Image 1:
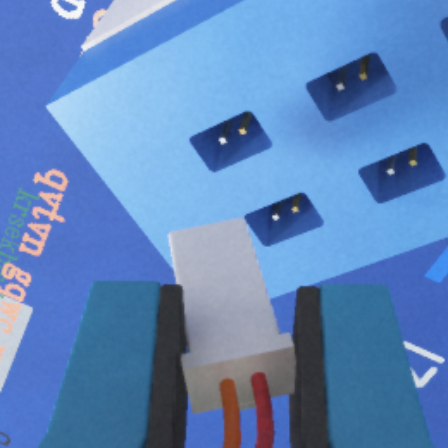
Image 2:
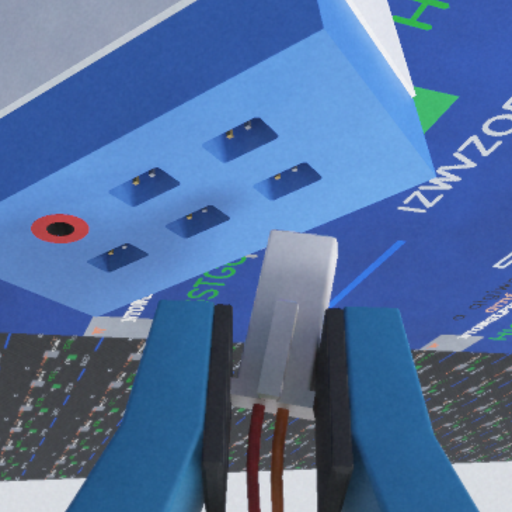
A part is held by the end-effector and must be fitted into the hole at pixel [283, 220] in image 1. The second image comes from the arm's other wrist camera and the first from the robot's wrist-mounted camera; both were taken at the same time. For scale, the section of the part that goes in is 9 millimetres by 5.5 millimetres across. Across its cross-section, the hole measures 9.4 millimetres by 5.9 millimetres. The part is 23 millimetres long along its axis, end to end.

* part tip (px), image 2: (304, 241)
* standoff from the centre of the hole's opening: 13.4 mm
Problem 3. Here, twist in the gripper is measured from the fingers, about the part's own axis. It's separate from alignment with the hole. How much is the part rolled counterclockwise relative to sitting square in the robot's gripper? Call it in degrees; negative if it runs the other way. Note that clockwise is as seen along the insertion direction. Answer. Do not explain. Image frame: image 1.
8
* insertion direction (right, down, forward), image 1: [0.18, -0.58, 0.79]
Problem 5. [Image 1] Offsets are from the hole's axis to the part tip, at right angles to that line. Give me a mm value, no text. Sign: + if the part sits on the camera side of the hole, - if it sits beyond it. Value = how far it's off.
4.3
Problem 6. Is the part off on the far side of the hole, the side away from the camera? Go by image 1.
No
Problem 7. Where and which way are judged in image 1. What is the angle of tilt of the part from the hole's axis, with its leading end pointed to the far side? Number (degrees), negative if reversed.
7
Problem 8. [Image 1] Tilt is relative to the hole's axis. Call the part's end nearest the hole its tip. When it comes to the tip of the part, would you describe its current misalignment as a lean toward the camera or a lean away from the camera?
Away
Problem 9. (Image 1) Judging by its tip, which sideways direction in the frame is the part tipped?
Left
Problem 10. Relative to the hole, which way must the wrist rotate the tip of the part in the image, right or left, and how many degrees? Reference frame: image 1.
Right, 18 degrees
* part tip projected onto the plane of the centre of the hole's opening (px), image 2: (289, 161)
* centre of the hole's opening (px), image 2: (240, 140)
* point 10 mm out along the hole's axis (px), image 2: (249, 202)
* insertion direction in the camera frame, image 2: [-0.13, -0.87, 0.48]
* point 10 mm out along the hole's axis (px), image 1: (273, 269)
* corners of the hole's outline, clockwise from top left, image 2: (199, 144), (258, 115), (280, 137), (223, 164)
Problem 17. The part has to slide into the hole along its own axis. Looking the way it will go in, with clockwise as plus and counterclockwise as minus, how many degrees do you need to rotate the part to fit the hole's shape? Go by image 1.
-25°
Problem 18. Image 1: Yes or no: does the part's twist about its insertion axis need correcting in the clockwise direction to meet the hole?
No
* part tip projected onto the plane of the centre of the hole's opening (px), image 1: (229, 178)
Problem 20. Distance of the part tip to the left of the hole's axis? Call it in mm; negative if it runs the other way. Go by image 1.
8.1
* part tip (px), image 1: (209, 242)
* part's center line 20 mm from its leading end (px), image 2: (275, 384)
